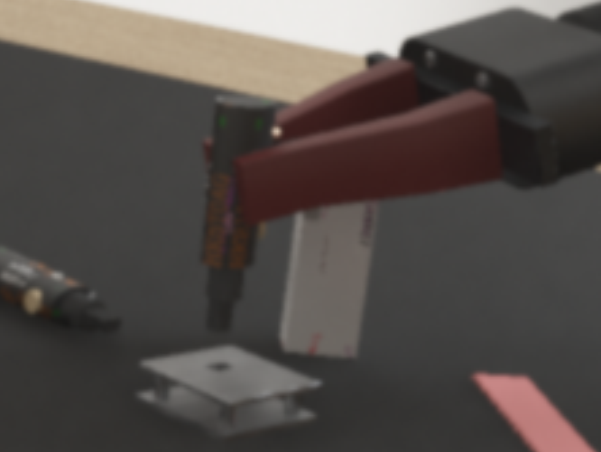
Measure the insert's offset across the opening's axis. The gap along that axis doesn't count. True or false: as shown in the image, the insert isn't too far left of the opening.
False
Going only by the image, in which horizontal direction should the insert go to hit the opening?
Rightward
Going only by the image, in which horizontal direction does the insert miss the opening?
Leftward
